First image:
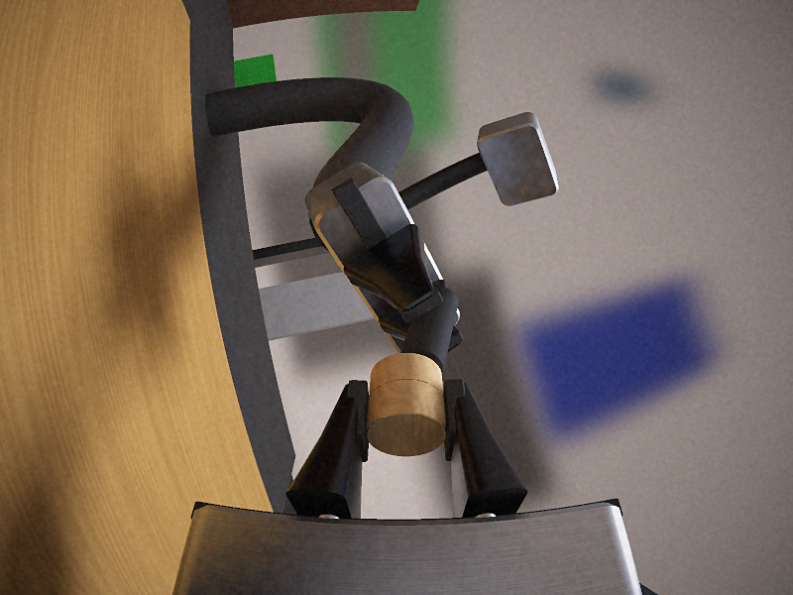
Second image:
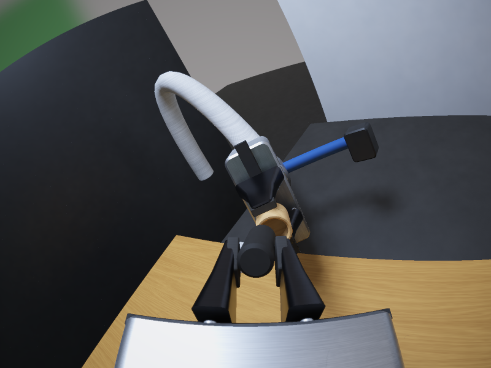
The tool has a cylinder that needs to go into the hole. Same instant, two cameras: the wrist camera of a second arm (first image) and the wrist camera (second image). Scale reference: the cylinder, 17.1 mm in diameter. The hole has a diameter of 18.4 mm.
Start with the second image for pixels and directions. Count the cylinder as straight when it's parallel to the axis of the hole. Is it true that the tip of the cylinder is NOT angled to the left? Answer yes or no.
yes

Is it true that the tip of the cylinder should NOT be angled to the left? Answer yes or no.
no

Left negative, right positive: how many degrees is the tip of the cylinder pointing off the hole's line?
4°

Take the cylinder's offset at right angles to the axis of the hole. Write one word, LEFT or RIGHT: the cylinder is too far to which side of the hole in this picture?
LEFT

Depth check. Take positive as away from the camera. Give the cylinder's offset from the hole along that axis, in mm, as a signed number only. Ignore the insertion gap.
-2.1

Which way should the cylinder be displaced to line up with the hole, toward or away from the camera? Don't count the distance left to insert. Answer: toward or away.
away

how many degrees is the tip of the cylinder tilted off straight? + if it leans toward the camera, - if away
-14°

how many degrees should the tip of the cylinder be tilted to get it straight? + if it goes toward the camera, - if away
+14°
